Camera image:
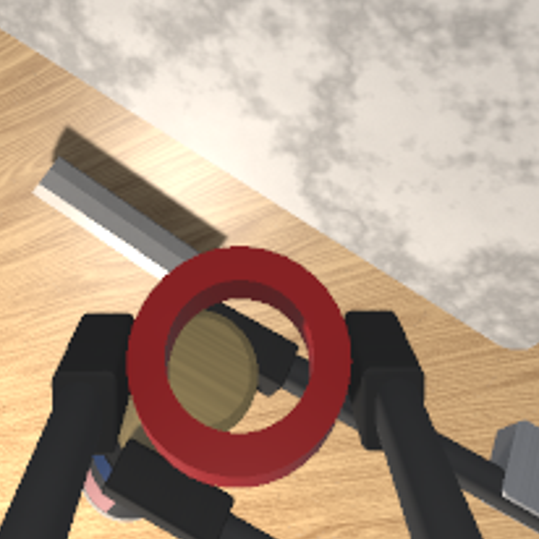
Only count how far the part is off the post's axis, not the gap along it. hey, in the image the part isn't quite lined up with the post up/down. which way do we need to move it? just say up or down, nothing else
up
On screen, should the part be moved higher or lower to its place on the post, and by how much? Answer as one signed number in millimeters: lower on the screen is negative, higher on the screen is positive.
+0.9 mm
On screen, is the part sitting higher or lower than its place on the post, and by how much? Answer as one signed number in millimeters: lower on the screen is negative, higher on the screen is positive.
-0.9 mm
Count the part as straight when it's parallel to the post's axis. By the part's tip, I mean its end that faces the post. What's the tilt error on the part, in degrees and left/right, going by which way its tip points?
12° right
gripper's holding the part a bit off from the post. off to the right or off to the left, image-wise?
to the right
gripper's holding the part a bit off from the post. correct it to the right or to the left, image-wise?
to the left
